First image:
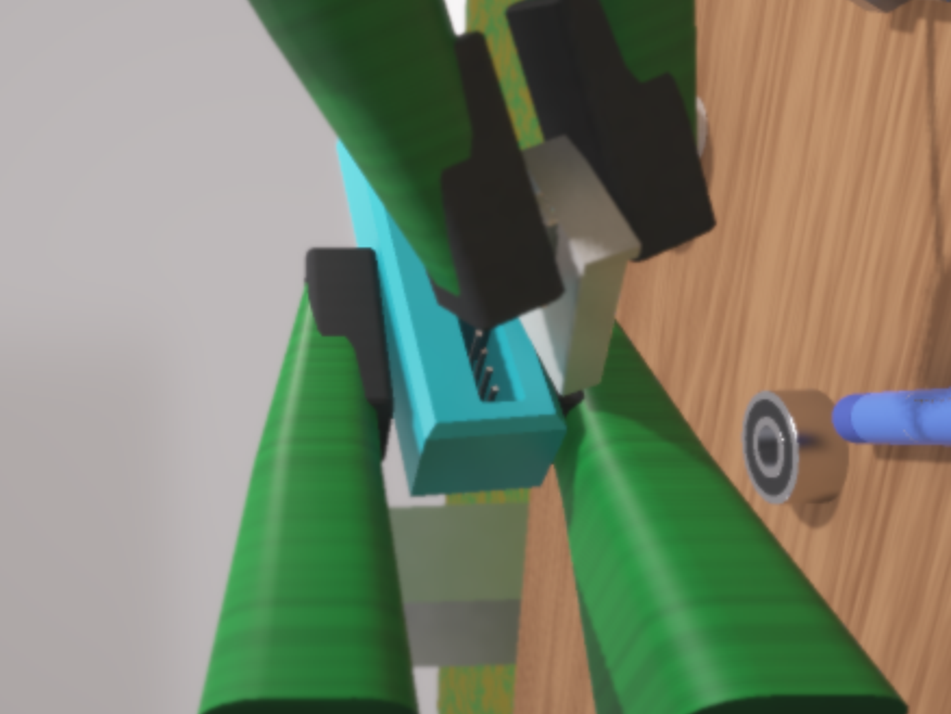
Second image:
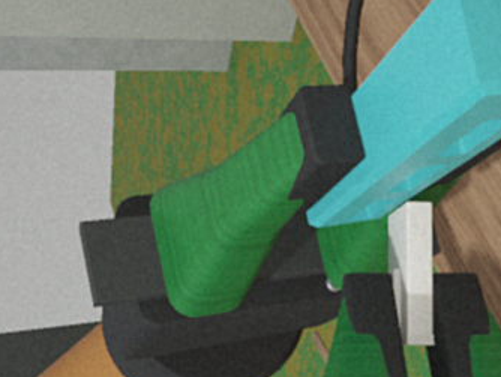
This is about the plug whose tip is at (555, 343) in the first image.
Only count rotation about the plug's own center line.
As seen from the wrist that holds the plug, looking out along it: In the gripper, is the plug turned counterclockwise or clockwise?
Clockwise
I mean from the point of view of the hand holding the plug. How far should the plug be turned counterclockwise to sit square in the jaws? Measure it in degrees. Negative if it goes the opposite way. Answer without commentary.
+6.2
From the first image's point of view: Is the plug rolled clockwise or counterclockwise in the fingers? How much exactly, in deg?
Clockwise, 6.2°
